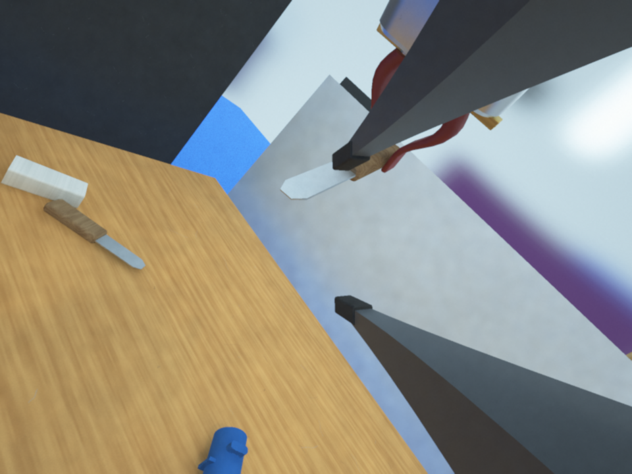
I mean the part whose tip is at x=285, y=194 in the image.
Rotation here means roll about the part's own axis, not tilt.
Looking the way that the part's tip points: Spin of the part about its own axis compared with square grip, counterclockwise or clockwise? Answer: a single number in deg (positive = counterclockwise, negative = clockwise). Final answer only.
-12
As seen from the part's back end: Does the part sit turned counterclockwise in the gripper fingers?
No
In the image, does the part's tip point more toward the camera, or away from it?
Toward
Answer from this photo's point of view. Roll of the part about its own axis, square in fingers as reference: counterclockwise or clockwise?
Counterclockwise
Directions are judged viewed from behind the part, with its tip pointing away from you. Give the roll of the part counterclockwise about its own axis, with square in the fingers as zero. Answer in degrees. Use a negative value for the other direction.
-12
